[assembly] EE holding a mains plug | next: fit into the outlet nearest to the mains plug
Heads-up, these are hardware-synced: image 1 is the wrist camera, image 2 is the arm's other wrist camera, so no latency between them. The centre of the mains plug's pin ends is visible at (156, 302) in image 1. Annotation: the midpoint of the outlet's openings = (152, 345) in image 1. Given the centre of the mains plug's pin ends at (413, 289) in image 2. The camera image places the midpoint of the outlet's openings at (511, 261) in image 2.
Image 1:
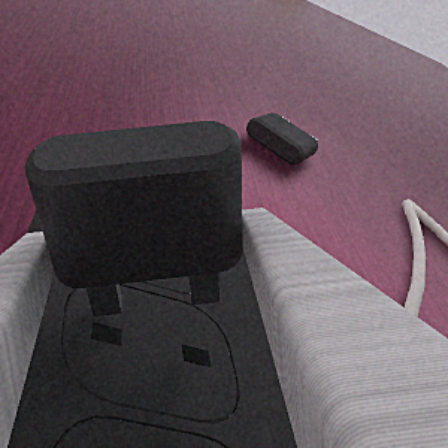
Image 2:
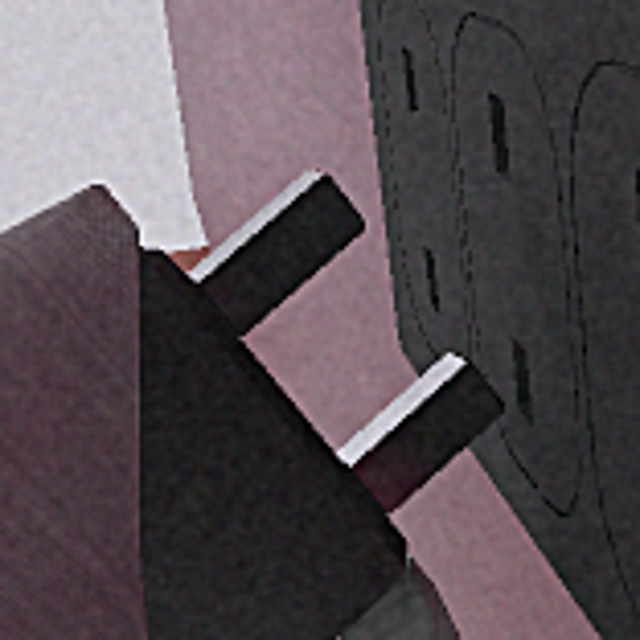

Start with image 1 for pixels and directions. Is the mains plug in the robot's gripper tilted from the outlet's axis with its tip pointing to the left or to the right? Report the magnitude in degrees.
right, 21 deg
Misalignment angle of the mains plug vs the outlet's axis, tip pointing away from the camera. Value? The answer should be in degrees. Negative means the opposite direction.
24
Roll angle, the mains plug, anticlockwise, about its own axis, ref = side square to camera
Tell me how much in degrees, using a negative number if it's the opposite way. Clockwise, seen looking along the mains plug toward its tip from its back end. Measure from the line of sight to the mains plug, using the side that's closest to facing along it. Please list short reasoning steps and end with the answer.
Across its tip, its midline runs from (94, 310) to (218, 295)
Square to the camera, that would run from (94, 315) to (217, 290)
So it's rolled about 5° clockwise
Final answer: -5
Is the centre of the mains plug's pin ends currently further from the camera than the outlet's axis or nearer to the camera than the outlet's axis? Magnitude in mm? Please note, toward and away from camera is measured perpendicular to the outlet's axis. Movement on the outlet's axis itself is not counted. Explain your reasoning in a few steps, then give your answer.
Image 1: tip at (156, 302), outlet at (152, 345)
Image 2: tip at (413, 289), outlet at (511, 261)
Let g be the gap along the axis, d the offset away from image 1's camera, and s the offset to the right in image 1
s ≈ -3.7 mm
In image 1 it looks 7.8 mm out along the axis: 0.75 g + 0.66 d + 0.01 s = 7.8
In image 2 it looks 8.9 mm out along the axis: 0.97 g + 0.18 d - 0.15 s = 8.9
Solving: g = 8.1 mm, d = 2.7 mm
Final answer: further, 2.7 mm
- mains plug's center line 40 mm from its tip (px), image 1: (137, 172)
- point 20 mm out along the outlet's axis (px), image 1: (190, 278)
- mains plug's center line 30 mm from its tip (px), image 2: (157, 514)
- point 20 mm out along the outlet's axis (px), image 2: (283, 299)
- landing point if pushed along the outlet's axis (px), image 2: (501, 274)
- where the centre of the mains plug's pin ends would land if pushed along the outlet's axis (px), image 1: (142, 328)
